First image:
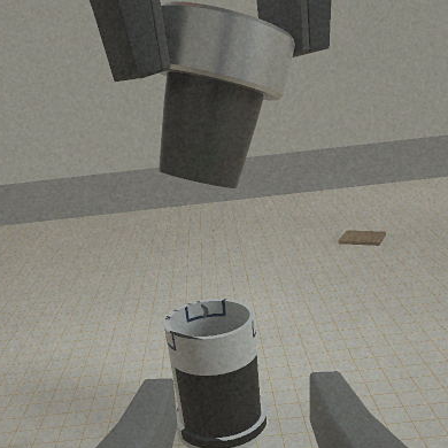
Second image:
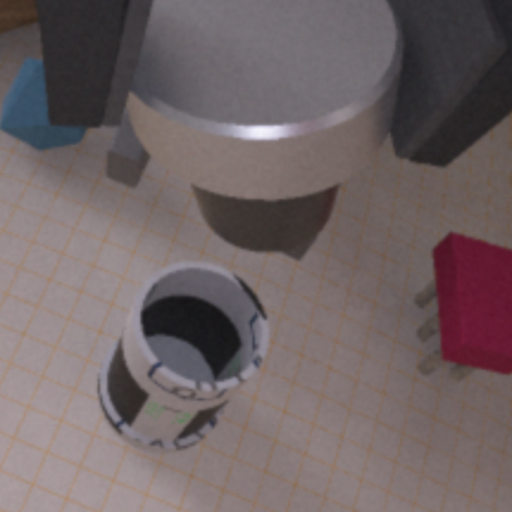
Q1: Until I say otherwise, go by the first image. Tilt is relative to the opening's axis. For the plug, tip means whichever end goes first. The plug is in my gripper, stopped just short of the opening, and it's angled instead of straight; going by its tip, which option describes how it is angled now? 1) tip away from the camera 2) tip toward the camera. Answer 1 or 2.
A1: 2
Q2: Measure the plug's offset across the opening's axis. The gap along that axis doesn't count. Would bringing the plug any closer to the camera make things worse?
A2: Yes
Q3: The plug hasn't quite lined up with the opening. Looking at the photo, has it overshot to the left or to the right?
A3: It has overshot to the right.
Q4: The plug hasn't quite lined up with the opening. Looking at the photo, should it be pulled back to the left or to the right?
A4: It should be pulled back to the left.
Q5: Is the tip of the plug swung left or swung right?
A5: It's swung left.
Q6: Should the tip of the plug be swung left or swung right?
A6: It should be swung right.
